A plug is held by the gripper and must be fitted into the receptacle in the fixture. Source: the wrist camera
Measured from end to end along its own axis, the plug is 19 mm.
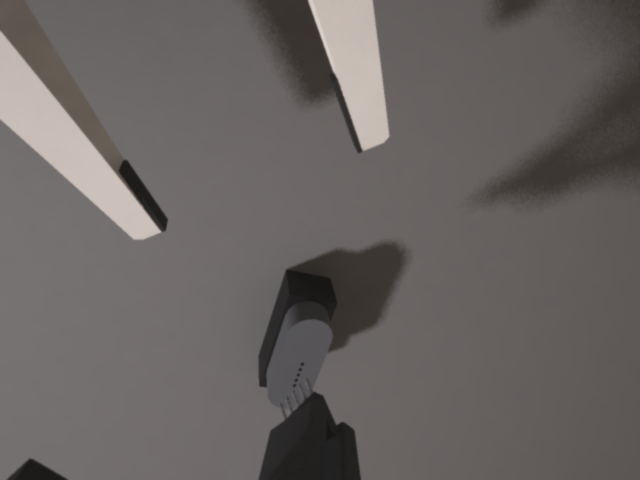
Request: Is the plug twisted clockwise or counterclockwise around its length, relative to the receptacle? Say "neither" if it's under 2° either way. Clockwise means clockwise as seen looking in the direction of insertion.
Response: clockwise

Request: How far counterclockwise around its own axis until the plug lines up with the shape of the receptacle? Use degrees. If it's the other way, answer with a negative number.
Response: 28.4

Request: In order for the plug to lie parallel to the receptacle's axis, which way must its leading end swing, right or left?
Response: right

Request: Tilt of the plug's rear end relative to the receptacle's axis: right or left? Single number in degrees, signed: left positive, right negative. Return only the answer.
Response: -11.8

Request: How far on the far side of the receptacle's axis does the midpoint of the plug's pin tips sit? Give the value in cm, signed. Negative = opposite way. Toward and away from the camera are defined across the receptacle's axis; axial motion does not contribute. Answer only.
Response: -2.5

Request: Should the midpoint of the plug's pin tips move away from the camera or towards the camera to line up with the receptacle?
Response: away
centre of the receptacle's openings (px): [298, 375]
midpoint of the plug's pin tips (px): [293, 391]
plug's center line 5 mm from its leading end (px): [298, 406]
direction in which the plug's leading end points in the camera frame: [-0.33, -0.50, 0.80]
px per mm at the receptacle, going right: 2.8
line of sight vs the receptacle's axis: 44.0°
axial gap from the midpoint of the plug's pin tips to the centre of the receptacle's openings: 3.2 cm
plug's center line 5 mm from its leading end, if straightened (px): [294, 406]
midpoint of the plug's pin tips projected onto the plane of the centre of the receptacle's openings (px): [285, 318]
